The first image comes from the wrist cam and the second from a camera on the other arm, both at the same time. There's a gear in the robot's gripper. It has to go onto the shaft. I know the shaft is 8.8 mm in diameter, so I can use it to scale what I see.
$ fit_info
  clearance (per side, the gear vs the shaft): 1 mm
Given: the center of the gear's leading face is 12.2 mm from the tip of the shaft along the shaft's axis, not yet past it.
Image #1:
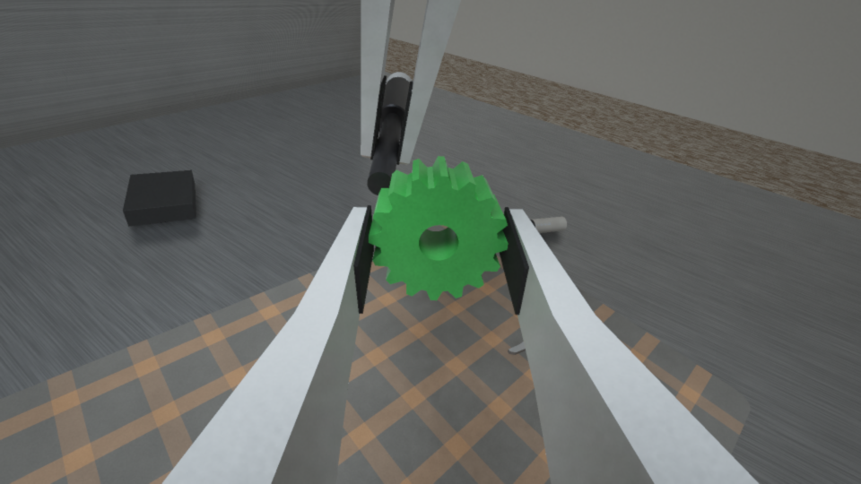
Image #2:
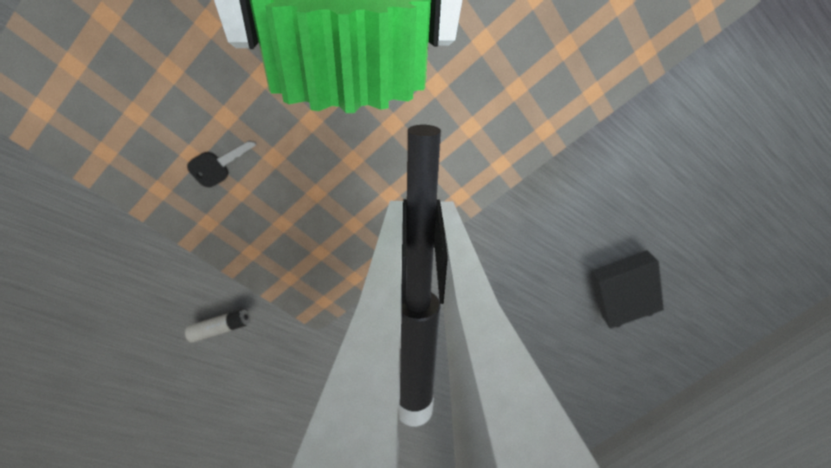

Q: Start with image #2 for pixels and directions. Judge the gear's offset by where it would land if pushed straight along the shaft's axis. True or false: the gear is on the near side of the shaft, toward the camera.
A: False
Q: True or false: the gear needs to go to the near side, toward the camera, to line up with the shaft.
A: True
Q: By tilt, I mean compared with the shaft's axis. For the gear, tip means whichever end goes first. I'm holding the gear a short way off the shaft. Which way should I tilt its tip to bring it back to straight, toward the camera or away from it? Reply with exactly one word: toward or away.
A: toward
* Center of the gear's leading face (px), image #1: (436,215)
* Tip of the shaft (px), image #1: (380,184)
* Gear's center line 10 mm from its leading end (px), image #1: (437,229)
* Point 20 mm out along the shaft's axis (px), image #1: (374,215)
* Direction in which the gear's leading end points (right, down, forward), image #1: [-0.02, -0.45, 0.89]
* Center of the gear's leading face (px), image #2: (348,78)
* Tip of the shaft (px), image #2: (424,130)
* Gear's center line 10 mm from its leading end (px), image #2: (345,34)
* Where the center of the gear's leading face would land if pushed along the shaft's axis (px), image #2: (352,127)
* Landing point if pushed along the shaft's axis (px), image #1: (435,196)
